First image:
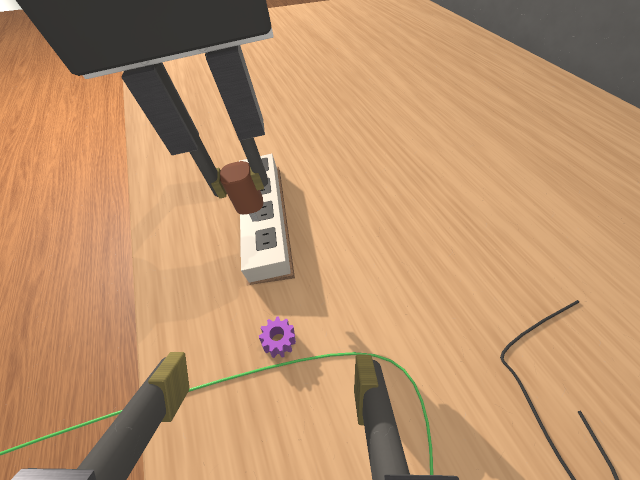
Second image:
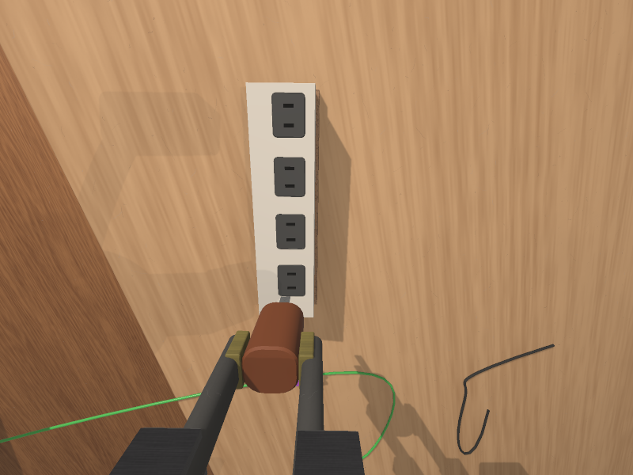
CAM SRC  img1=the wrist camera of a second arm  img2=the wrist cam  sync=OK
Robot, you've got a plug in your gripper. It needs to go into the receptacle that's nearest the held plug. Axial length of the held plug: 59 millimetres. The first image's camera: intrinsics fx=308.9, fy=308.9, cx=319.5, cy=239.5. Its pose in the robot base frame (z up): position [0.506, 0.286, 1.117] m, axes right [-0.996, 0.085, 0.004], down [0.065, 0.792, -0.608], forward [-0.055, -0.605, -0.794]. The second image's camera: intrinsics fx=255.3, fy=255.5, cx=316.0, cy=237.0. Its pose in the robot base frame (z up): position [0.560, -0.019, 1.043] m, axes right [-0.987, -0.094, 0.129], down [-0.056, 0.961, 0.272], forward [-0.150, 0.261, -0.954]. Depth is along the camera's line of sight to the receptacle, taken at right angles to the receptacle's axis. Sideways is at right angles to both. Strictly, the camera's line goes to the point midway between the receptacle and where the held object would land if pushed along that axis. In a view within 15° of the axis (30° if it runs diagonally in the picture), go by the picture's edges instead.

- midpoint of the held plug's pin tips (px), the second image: (285, 305)
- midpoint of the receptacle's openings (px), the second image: (291, 281)
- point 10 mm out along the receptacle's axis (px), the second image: (290, 286)
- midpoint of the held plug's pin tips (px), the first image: (255, 216)
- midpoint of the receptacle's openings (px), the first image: (265, 238)
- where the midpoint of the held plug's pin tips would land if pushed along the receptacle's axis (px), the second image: (291, 281)
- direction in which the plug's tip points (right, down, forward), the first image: [0.13, 0.58, 0.80]
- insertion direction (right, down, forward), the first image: [0.13, 0.58, 0.80]
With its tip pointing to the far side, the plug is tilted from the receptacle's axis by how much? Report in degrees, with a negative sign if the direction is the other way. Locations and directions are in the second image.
0
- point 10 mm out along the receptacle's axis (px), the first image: (263, 233)
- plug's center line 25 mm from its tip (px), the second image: (280, 327)
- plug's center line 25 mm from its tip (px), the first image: (247, 198)
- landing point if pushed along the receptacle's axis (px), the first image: (265, 238)
